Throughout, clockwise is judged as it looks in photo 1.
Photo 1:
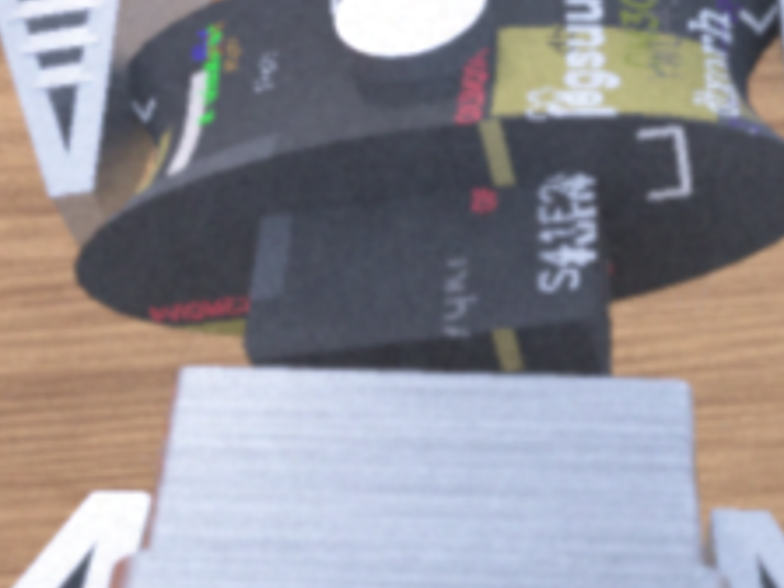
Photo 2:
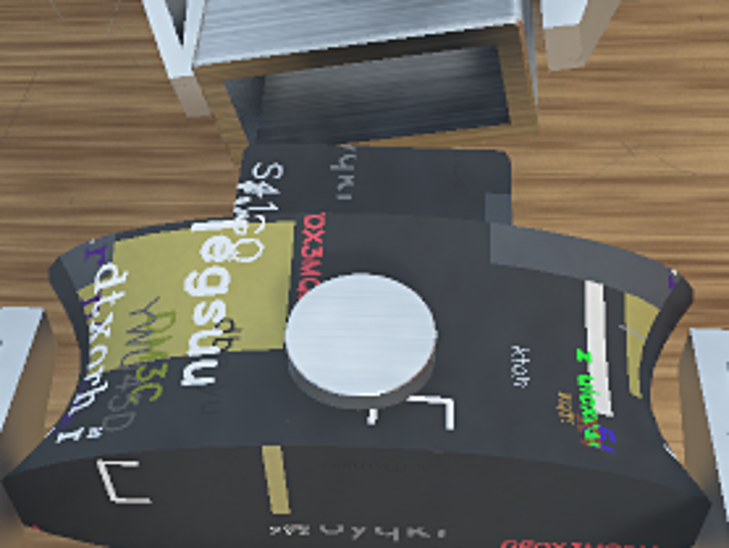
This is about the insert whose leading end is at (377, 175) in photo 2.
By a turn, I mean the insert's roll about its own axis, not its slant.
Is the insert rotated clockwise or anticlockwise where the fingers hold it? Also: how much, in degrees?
0.0°
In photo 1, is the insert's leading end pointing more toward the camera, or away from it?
toward
